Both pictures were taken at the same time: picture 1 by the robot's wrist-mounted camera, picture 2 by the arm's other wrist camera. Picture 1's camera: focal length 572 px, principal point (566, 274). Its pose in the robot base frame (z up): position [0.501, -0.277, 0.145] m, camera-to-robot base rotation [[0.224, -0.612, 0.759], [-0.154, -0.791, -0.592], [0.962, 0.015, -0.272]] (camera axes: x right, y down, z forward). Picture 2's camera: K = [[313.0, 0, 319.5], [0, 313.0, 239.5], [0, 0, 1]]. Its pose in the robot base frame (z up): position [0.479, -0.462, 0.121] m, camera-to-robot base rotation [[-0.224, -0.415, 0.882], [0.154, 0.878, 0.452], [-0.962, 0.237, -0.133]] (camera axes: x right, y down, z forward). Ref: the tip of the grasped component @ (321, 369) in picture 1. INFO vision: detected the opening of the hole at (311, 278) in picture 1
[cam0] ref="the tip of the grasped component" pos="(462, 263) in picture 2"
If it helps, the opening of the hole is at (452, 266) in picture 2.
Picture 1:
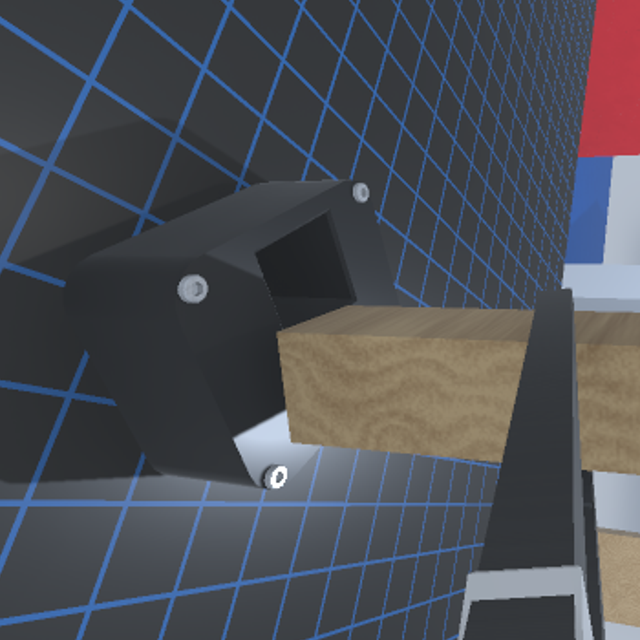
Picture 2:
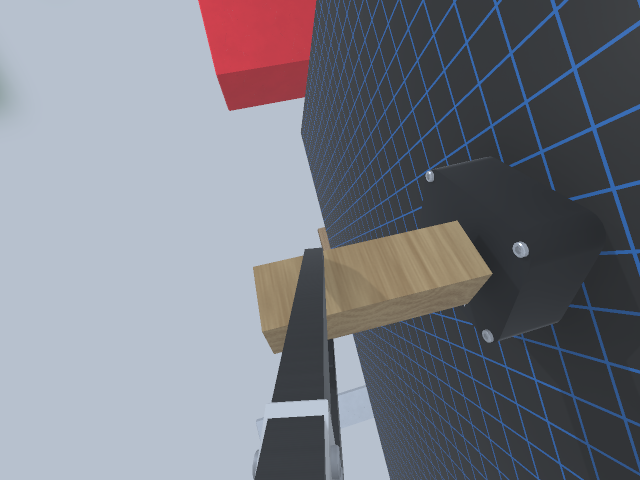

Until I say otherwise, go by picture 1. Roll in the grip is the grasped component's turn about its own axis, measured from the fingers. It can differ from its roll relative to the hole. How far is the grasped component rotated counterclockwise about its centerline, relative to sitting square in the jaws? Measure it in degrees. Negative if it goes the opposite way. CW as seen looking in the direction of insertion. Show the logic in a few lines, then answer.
Across its tip, its midline runs from (315, 317) to (327, 419)
Square in the fingers, that would run from (302, 327) to (339, 407)
So it's rolled about 22° clockwise
=> -22

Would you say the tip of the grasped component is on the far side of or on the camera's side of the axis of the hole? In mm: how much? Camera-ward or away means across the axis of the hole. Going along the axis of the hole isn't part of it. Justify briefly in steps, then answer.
Picture 1: tip at (321, 369), hole at (311, 278)
Picture 2: tip at (462, 263), hole at (452, 266)
Let g be the gap along the axis, d the offset away from picture 1's camera, and s the offset downward in picture 1
s ≈ 24.5 mm
In picture 1 it looks 3.0 mm out along the axis: 0.77 g + 0.64 d - 0.06 s = 3.0
In picture 2 it looks -0.4 mm across the axis (down is positive): -0.99 d - 0.13 s = -0.4
Solving: g = 8.1 mm, d = -2.8 mm
=> Camera's side, 2.8 mm

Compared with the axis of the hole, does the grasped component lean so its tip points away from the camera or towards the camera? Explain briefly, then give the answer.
If it were straight, the grasped component would be seen about 52° from end-on
It's seen about 53° from end-on
Its rear end leans 53 - 52 = 1° away from the camera, so its tip points towards the camera
=> Towards

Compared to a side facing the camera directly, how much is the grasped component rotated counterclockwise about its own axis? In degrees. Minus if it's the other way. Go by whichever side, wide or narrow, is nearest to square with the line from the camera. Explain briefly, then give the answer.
Across its tip, its midline runs from (315, 317) to (327, 419)
Square to the camera, that would run from (328, 316) to (314, 423)
So it's rolled about 21° counterclockwise
=> 21

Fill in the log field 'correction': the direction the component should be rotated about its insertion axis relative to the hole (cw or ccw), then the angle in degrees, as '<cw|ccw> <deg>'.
ccw 16

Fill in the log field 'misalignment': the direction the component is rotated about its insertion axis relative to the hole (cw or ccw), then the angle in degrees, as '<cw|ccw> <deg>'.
cw 16

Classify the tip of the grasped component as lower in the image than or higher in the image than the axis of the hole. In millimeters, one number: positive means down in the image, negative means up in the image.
24.5

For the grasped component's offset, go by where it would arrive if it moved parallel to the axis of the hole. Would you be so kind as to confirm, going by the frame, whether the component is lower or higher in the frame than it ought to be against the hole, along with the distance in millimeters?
Lower, 24.5 mm

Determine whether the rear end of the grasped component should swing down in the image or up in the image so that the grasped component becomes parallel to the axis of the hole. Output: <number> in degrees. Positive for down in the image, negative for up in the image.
1
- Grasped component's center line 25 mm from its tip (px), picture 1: (405, 373)
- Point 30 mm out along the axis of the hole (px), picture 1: (406, 280)
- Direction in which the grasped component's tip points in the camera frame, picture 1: [-0.97, -0.01, 0.24]
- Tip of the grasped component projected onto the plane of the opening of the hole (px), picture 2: (478, 258)
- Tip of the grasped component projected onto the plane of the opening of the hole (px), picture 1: (296, 367)
